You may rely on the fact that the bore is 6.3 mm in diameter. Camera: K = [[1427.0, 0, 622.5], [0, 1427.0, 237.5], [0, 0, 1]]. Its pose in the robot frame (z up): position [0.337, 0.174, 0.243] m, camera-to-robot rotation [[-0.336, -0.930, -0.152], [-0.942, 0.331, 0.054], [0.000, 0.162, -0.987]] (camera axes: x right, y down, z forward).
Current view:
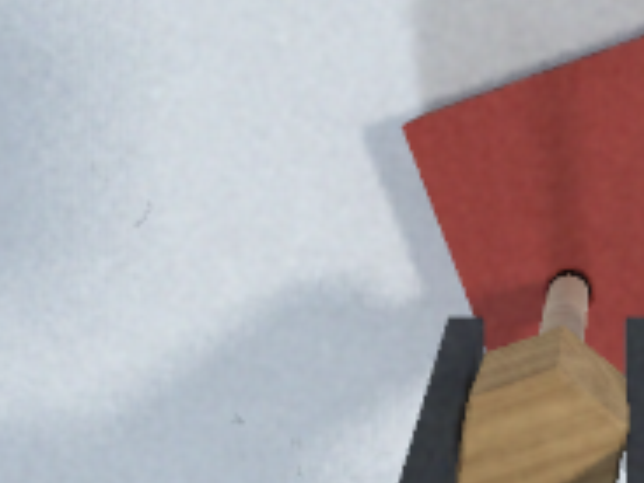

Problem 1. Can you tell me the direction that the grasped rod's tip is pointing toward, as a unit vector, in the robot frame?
[0.01, 0.00, -1.00]
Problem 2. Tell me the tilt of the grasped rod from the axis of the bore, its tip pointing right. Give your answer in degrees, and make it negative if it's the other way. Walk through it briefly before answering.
Tip at (568, 294)
50 mm back along its center line: (552, 390)
If it were straight, that would be at (551, 387)
The difference has a component of 0.7 px right
At about 9.22 px/mm, that's 0.7 / 9.22 = 0.1 mm
Its tail end leans asin(0.1 / 50) = 0° that way
Final answer: 0
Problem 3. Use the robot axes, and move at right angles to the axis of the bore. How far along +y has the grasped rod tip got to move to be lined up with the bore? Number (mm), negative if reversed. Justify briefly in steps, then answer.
Move right ≈ 0.0 mm, along [-0.34, -0.94, 0.00]
Move toward the bottom of the picture ≈ -0.2 mm, along [-0.94, 0.34, 0.00]
y: 0.0 × -0.94 + -0.2 × 0.34 = -0.1 mm
Final answer: -0.1
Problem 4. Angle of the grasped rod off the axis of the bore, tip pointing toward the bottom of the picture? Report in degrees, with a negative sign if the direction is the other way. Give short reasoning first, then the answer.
Tip at (568, 294)
50 mm back along its center line: (552, 390)
If it were straight, that would be at (551, 387)
The difference has a component of 2.8 px toward the bottom of the picture
At about 8.94 px/mm, that's 2.8 / 8.94 = 0.3 mm
Its tail end leans asin(0.3 / 50) = 0° that way
Final answer: 0
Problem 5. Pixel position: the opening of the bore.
(569, 291)
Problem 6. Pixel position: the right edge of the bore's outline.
(591, 291)
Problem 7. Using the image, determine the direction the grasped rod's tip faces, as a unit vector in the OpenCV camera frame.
[0.00, -0.17, 0.99]
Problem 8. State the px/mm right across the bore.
6.9
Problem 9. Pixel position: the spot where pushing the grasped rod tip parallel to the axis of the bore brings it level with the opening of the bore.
(569, 292)
